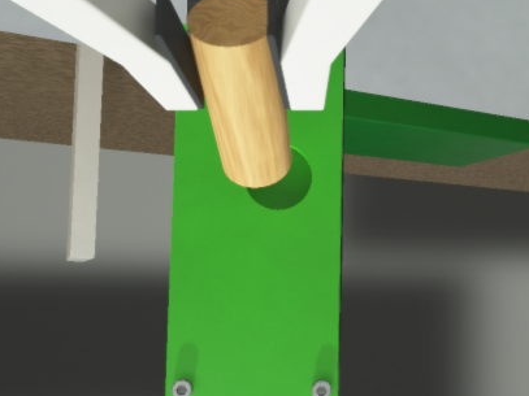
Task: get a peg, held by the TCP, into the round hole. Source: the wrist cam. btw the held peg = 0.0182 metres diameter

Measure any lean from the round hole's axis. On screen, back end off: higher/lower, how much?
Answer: Higher, 30°

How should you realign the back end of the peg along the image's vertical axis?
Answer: Tilt it down

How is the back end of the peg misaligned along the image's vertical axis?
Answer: Tilted up

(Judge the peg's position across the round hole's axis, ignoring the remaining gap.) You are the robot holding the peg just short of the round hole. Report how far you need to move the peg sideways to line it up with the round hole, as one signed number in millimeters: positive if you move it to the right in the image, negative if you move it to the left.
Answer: +4 mm

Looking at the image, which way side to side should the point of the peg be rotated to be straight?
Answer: Left

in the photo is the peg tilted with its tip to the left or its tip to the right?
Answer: right

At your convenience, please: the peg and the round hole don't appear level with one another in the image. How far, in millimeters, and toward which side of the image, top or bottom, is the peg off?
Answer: Toward the bottom, 3 mm
